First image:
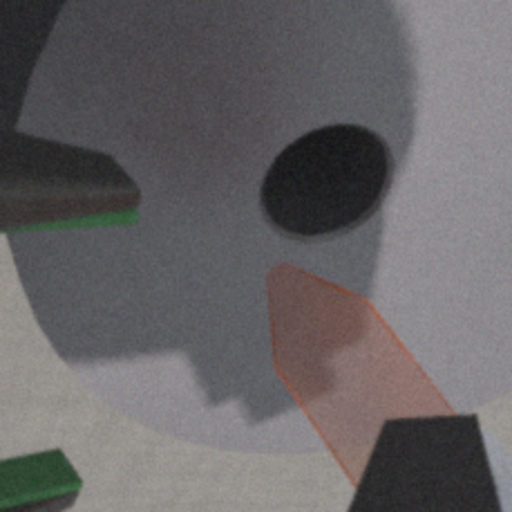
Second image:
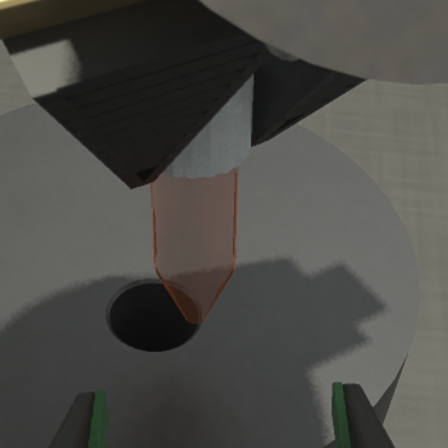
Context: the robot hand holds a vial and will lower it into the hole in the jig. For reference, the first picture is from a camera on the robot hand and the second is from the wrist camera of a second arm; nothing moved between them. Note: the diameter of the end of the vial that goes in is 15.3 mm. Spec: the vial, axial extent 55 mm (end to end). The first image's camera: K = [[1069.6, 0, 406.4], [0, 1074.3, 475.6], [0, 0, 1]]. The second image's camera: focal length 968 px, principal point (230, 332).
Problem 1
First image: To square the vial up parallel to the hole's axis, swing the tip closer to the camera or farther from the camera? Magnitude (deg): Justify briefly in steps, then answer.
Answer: If it were straight, the vial would be seen about 47° from end-on
It's seen about 49° from end-on
Its tail end leans 49 - 47 = 2° farther from the camera, so its tip points closer to the camera
Final answer: Farther, 2 deg
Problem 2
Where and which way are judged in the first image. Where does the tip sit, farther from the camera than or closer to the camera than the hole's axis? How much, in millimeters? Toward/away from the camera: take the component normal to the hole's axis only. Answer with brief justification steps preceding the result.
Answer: The first image: tip at (278, 274), hole at (328, 186)
The second image: tip at (195, 317), hole at (154, 314)
Let g be the gap along the axis, d the offset away from the first image's camera, and s the offset to the right in the first image
s ≈ -11.7 mm
In the first image it looks 6.6 mm out along the axis: 0.69 g + 0.72 d + 0.04 s = 6.6
In the second image it looks 8.1 mm across the axis (right is positive): 0.77 d - 0.64 s = 8.1
Solving: g = 9.4 mm, d = 0.8 mm
Final answer: Farther, 0.8 mm
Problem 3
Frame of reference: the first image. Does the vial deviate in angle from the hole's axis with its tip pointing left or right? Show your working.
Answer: Tip at (278, 274)
20 mm back along its center line: (349, 372)
If it were straight, that would be at (330, 379)
The difference has a component of 19.5 px right
At about 7.86 px/mm, that's 19.5 / 7.86 = 2.5 mm
Its tail end leans asin(2.5 / 20) = 7° that way, so its tip points left
Final answer: Left
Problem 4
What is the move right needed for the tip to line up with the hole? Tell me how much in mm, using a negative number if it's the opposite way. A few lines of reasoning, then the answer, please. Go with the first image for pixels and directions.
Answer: Tip at (278, 274), hole at (328, 186)
Gap along the axis ≈ 9.4 mm
Pushed straight in, it lands at (256, 229)
Its miss has a component of 83.2 px left
Scale that way ≈ 7.11 px/mm
Offset = 83.2 / 7.11 = 11.7 mm
Final answer: 11.7
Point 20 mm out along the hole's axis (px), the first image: (382, 282)
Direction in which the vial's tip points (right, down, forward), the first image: [-0.51, -0.72, 0.48]
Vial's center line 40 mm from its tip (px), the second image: (193, 143)
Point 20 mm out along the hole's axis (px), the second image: (155, 247)
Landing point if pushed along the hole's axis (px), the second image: (193, 346)
